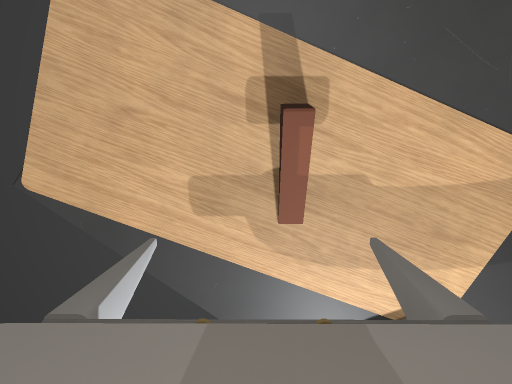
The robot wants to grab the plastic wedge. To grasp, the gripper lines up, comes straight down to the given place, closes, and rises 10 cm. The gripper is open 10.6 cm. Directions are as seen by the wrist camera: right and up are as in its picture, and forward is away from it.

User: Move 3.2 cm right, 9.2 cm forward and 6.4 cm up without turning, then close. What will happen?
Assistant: The fingers miss it, and close on air.

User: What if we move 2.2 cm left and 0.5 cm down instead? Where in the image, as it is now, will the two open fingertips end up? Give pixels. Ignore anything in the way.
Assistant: (113, 251) and (325, 251)

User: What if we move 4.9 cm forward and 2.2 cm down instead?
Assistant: (179, 263) and (343, 263)
